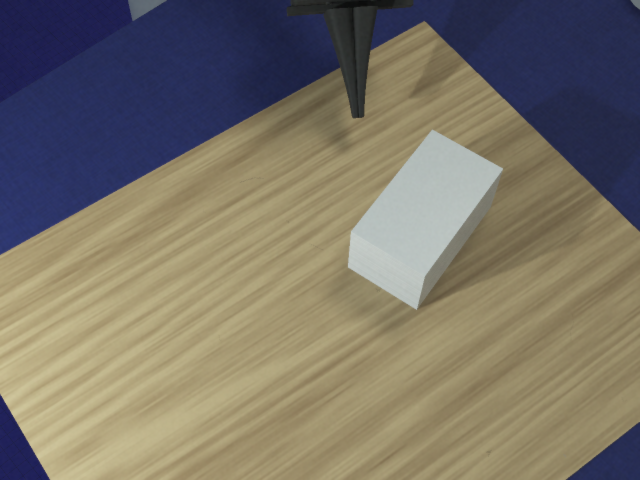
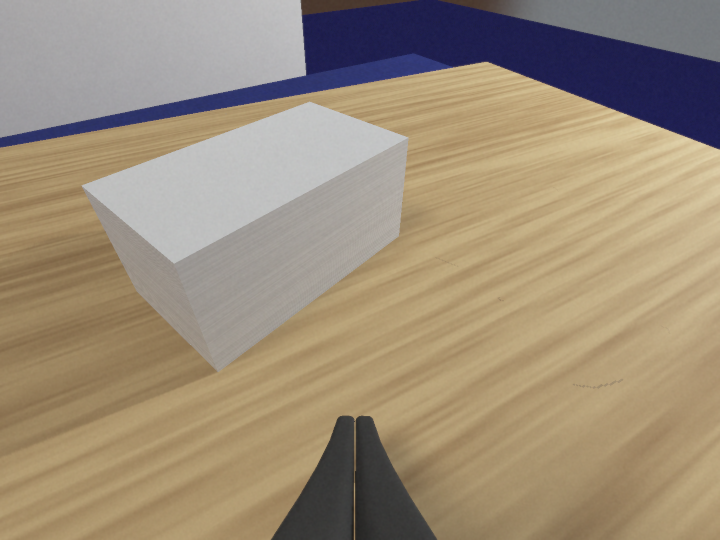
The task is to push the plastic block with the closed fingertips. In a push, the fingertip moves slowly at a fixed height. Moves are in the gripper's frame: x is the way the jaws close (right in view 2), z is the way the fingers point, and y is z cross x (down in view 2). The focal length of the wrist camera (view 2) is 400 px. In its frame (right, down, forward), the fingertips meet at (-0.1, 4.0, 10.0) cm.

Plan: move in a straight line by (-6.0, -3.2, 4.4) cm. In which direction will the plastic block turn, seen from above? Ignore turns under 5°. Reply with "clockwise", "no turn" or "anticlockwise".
clockwise
